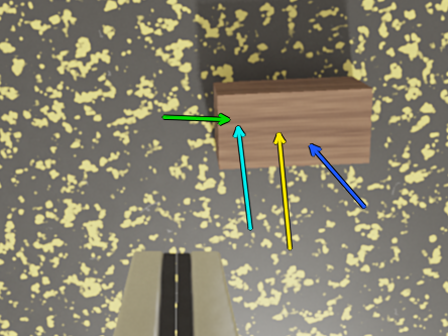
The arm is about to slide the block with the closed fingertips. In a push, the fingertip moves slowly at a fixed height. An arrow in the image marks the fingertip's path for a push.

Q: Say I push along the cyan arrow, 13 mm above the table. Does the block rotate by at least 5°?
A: Yes
